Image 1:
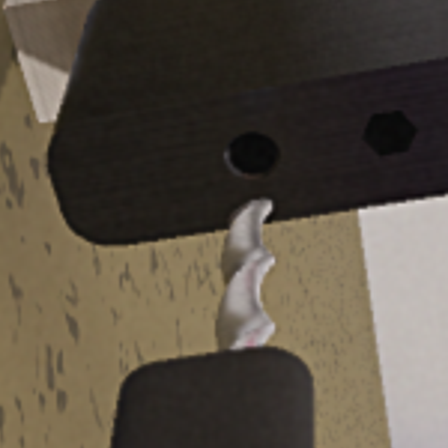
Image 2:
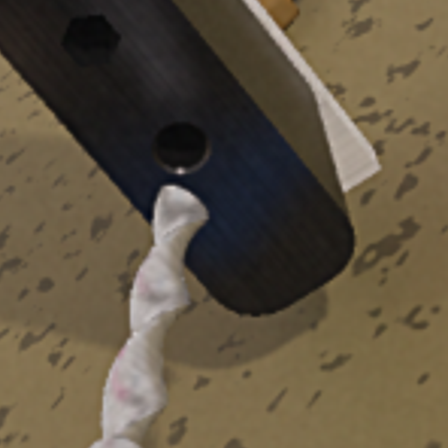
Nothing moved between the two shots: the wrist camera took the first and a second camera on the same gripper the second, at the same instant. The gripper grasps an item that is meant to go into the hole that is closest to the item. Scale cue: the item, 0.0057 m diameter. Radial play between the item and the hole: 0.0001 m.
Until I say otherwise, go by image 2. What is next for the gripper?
Tilt the item's tail end 10° right and 3° toward the camera, pivoting on its leading end. Then push it straight in.
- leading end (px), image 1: (250, 213)
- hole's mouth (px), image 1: (252, 155)
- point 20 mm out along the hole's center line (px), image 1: (247, 255)
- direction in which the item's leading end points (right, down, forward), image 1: [0.02, -0.24, 0.97]
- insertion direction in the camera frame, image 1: [0.03, -0.41, 0.91]
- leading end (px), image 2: (184, 202)
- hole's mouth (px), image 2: (181, 148)
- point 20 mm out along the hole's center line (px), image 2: (188, 239)
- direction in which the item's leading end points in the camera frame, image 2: [0.20, -0.47, 0.86]
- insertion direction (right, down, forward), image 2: [0.03, -0.41, 0.91]
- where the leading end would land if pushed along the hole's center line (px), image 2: (180, 148)
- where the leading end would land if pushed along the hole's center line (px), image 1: (252, 155)
